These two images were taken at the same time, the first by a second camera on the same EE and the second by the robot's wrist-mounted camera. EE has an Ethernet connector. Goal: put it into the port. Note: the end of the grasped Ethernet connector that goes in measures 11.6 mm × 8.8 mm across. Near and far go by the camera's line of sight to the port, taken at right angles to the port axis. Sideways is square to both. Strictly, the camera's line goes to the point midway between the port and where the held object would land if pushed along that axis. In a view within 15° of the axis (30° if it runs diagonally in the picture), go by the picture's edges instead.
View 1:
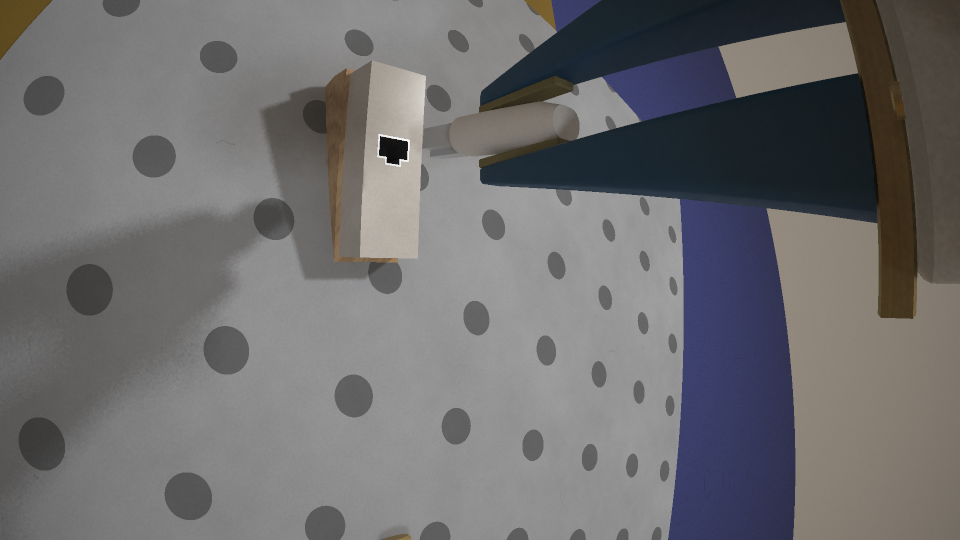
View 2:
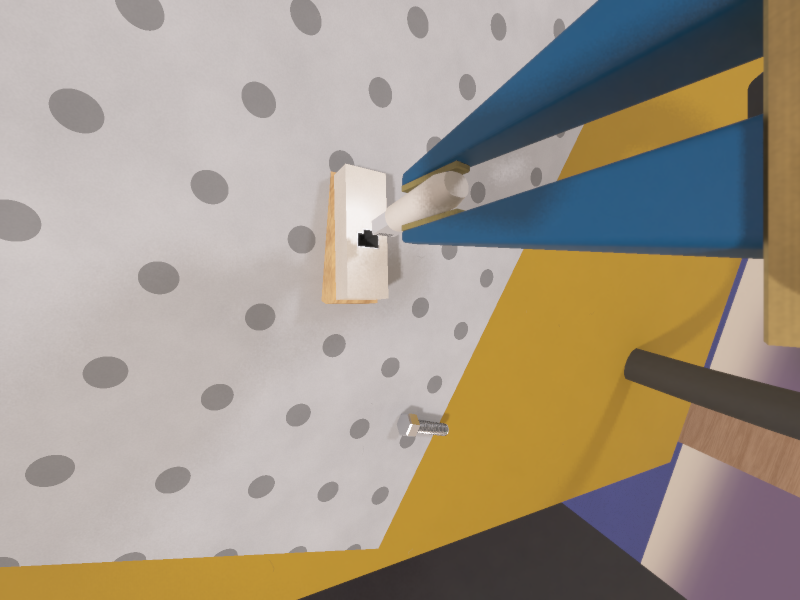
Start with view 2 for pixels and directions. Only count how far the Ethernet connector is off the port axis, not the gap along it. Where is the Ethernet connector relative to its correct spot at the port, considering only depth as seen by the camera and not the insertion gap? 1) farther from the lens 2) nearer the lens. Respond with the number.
2

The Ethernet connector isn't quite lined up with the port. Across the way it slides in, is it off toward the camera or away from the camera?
toward

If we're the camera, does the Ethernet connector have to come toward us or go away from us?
away from us

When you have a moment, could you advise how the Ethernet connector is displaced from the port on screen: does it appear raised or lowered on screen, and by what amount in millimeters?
Raised, 2 mm

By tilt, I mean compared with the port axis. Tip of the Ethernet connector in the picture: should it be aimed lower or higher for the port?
higher

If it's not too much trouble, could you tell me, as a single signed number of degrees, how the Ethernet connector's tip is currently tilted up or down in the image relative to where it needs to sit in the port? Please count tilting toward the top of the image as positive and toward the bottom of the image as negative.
-3°

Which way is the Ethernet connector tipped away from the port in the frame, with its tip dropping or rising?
dropping
